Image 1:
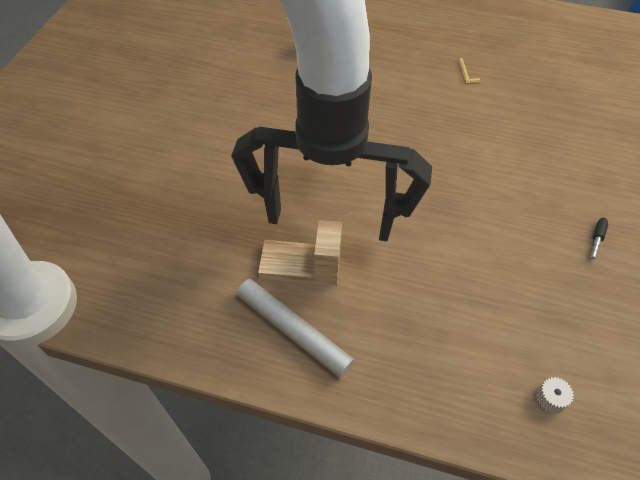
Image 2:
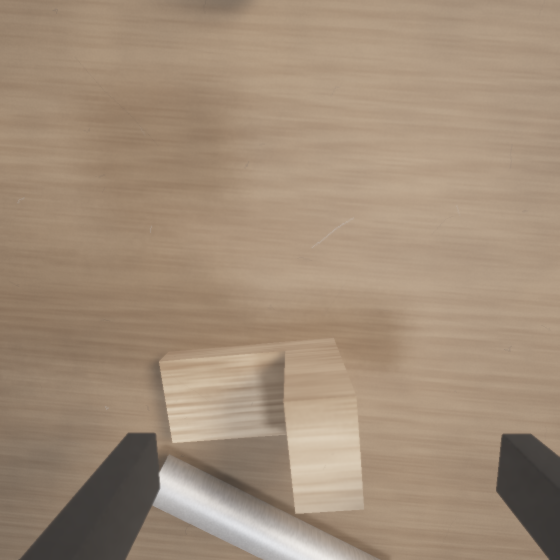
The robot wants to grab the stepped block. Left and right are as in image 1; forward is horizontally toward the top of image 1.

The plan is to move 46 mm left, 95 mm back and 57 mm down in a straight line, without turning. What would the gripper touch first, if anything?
The solid steel rod
